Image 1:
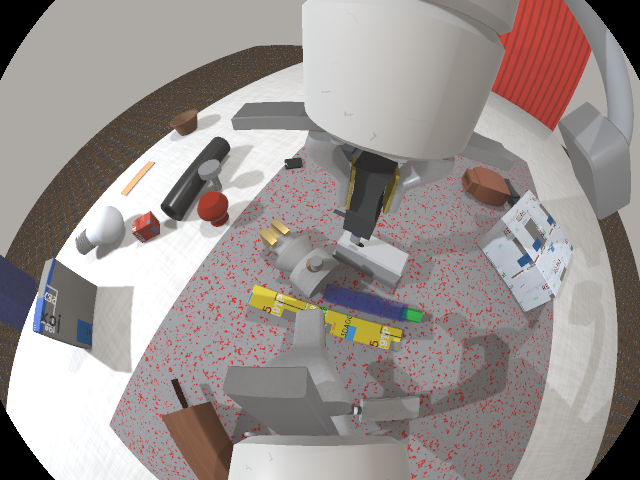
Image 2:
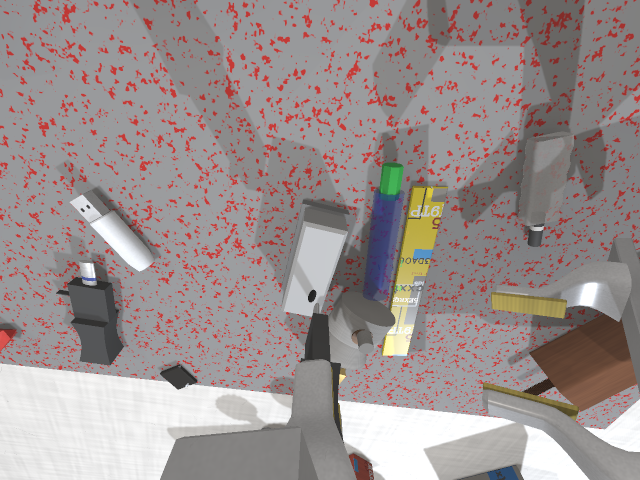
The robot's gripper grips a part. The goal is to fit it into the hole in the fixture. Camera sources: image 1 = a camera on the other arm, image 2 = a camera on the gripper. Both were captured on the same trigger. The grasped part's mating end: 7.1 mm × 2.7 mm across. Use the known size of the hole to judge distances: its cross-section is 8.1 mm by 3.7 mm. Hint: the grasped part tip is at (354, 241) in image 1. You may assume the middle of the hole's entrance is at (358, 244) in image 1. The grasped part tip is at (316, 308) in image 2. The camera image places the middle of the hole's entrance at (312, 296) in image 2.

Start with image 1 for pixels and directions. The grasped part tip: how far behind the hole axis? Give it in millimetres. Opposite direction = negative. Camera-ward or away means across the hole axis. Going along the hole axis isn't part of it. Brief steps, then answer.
Image 1: leading end at (354, 241), hole at (358, 244)
Image 2: leading end at (316, 308), hole at (312, 296)
Let g be the gap along the axis, d the offset away from image 1's camera, and s the offset to the right in image 1
s ≈ -3.6 mm
In image 1 it looks 0.5 mm out along the axis: 0.52 g + 0.85 d + 0.02 s = 0.5
In image 2 it looks 5.6 mm out along the axis: 0.63 g - 0.77 s = 5.6
Solving: g = 4.5 mm, d = -2.1 mm
Final answer: -2.1

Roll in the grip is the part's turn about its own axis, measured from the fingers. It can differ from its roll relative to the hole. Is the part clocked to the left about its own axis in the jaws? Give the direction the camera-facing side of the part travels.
yes

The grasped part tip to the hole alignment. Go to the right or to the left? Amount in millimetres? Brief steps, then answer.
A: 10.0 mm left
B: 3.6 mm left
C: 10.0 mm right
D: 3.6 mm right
Leading end at (354, 241), hole at (358, 244)
Gap along the axis ≈ 4.4 mm
Pushed straight in, it lands at (353, 245)
Its miss has a component of 5.0 px to the left
Scale that way ≈ 1.4 px/mm
Offset = 5.0 / 1.4 = 3.6 mm
Final answer: D

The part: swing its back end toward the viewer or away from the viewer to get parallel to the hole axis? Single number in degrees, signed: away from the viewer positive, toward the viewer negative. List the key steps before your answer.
Leading end at (354, 241)
50 mm back along its center line: (368, 192)
If it were straight, that would be at (366, 192)
The difference has a component of 0.3 px toward the viewer
At about 1.37 px/mm, that's 0.3 / 1.37 = 0.2 mm
Its back end leans asin(0.2 / 50) = 0° that way
Final answer: 0
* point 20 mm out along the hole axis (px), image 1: (363, 228)
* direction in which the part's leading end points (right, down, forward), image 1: [-0.02, 0.51, 0.86]
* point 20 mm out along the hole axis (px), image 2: (311, 326)
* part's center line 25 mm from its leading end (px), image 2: (316, 349)
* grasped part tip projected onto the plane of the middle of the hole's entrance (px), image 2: (316, 302)

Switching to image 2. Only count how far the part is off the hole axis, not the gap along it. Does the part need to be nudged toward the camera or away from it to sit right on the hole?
Toward it

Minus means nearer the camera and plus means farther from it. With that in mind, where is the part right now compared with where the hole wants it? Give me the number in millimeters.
+3.6 mm
